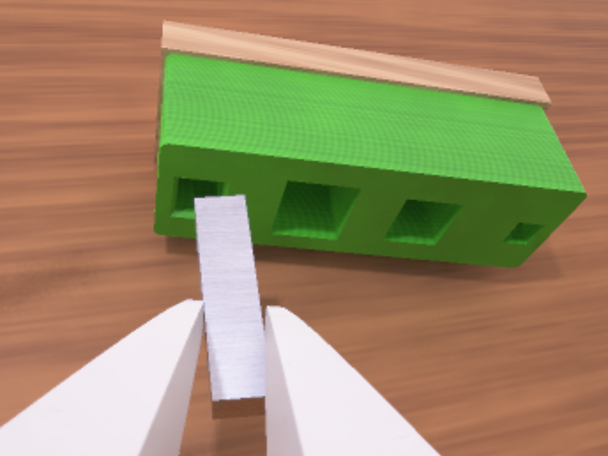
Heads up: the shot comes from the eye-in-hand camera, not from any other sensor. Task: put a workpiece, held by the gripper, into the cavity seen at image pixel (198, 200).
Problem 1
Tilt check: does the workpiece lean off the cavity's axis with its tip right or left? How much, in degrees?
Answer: 4° left
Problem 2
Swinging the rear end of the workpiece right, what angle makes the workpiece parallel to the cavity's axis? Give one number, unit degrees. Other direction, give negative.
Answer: -4
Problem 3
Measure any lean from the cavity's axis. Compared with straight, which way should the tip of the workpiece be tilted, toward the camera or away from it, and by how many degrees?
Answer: Away from the camera, 5°
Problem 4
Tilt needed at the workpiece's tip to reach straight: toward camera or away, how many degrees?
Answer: Away, 5°
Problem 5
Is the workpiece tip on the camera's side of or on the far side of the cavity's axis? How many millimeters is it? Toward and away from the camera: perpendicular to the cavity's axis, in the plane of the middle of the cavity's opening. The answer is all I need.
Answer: 16.1 mm to the camera's side
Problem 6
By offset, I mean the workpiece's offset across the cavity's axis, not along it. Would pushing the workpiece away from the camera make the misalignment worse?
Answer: No
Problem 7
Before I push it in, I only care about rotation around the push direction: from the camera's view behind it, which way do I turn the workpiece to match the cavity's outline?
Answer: Clockwise
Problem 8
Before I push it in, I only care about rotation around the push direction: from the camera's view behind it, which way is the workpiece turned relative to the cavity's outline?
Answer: Counterclockwise
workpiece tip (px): (219, 212)
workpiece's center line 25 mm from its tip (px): (227, 285)
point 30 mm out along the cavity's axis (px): (198, 269)
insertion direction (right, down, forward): [-0.02, -0.85, 0.53]
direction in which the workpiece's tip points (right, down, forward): [-0.10, -0.89, 0.45]
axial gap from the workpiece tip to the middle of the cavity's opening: 21.6 mm
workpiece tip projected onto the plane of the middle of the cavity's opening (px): (218, 162)
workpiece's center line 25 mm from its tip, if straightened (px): (220, 280)
